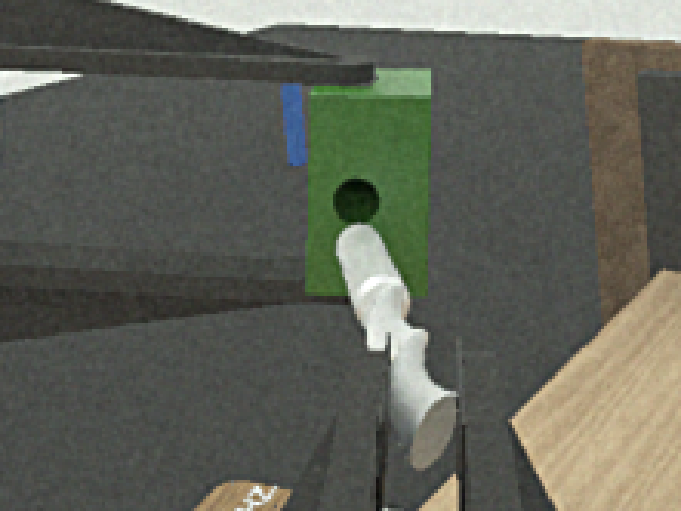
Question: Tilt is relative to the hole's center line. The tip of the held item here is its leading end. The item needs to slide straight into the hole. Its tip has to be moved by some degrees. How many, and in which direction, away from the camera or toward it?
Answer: 7.5 degrees, toward the camera.

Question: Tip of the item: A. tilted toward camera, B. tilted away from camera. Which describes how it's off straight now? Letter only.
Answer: B

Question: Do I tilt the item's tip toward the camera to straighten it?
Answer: Yes.

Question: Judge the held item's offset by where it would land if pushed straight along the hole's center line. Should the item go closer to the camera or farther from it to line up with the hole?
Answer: Closer

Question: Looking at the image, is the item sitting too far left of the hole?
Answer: No

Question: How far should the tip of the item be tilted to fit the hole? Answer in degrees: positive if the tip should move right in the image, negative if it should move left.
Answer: +8.6°

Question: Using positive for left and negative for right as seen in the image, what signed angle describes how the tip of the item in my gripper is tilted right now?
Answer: 8.6°

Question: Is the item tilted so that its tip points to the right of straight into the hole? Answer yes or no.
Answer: no
